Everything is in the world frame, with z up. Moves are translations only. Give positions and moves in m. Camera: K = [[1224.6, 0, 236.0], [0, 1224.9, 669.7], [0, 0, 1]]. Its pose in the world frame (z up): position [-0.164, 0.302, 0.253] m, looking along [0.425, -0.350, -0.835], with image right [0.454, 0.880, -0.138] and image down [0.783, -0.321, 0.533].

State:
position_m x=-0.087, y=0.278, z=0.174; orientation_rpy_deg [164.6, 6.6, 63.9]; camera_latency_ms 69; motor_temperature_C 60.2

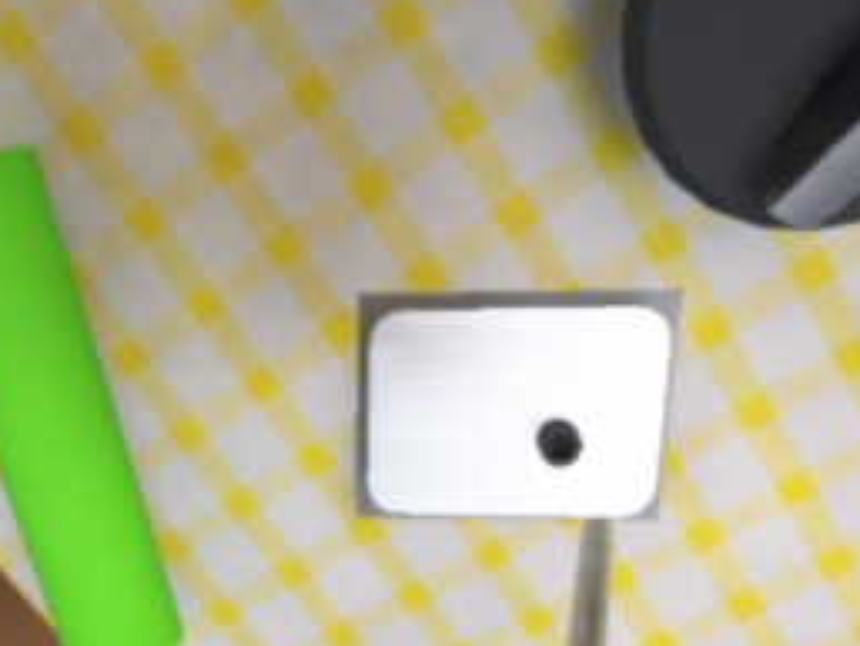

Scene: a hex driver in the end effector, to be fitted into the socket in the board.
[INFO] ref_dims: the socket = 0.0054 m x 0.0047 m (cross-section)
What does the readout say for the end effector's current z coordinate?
0.174 m

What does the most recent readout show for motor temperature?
60.2 C

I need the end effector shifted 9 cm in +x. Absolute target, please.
x=0.003, y=0.278, z=0.174
